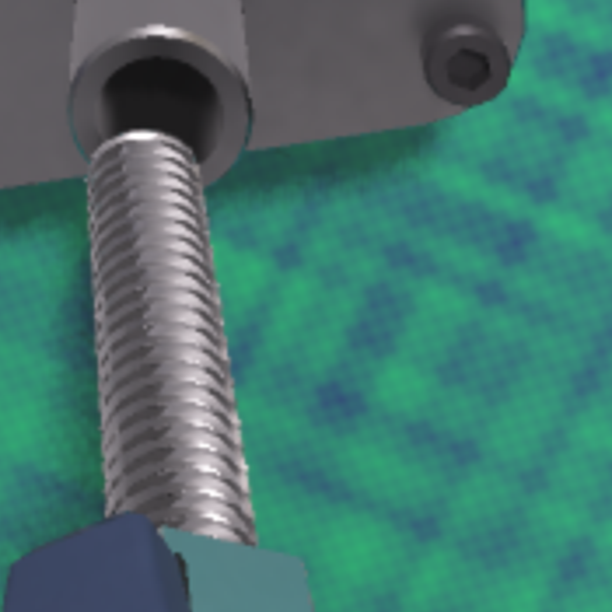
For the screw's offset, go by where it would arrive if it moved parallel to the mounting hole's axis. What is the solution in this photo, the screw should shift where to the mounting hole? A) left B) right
B

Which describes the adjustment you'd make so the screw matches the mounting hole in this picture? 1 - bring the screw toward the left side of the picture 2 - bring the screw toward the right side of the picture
2

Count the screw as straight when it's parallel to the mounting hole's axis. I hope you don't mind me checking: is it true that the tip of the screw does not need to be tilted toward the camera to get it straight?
Yes

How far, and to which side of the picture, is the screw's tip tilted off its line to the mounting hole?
5° to the left

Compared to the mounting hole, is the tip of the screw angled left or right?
Left.

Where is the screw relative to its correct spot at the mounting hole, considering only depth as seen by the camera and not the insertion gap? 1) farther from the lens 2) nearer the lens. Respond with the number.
1

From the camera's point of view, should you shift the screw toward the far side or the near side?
The near side

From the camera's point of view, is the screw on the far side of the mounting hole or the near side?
The far side
